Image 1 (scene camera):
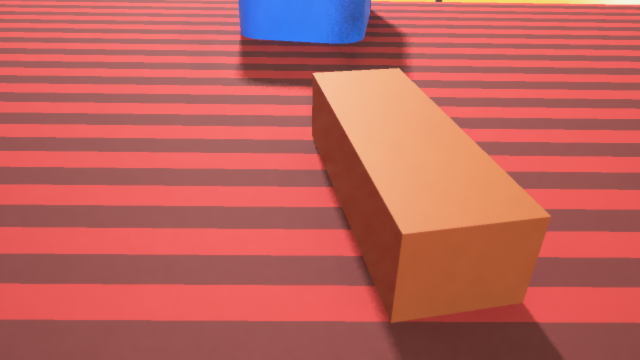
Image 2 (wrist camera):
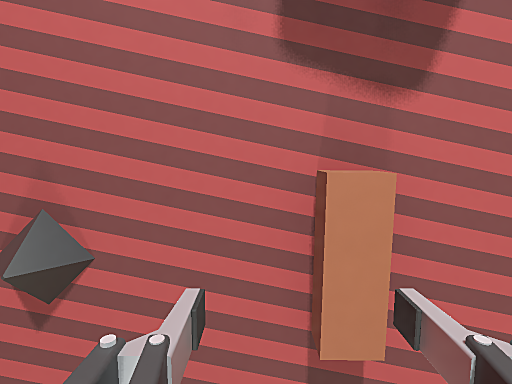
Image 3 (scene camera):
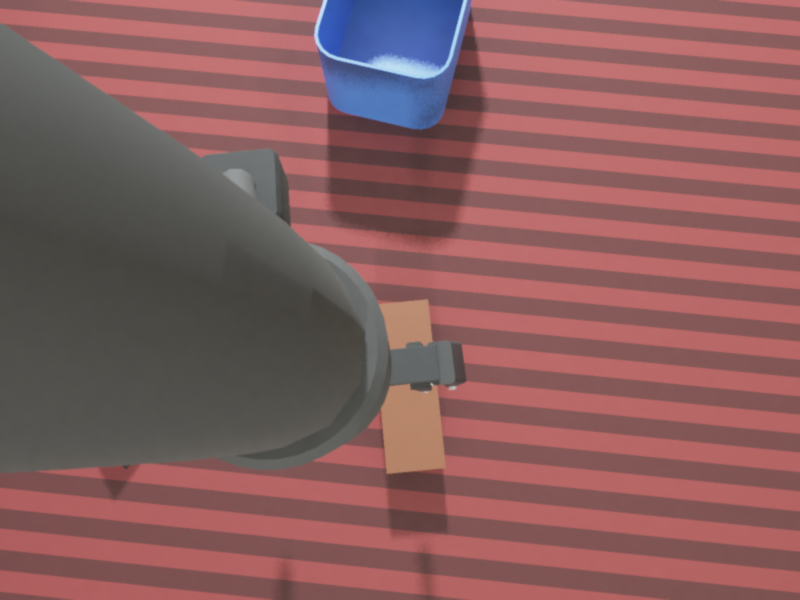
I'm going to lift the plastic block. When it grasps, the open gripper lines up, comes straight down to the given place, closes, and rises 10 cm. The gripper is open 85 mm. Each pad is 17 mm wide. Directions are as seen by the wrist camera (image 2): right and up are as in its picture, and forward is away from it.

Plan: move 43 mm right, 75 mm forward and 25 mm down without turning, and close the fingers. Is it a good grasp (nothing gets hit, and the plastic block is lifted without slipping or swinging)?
Yes

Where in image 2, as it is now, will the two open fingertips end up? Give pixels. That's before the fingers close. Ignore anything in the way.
[284, 301] and [406, 301]

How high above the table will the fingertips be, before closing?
9 mm

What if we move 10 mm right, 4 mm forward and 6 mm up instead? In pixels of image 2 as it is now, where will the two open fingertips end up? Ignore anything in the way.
[227, 289] and [411, 289]

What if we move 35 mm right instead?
[281, 306] and [470, 306]

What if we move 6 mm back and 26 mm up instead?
[203, 251] and [399, 250]

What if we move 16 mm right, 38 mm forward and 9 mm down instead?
[244, 297] and [391, 297]
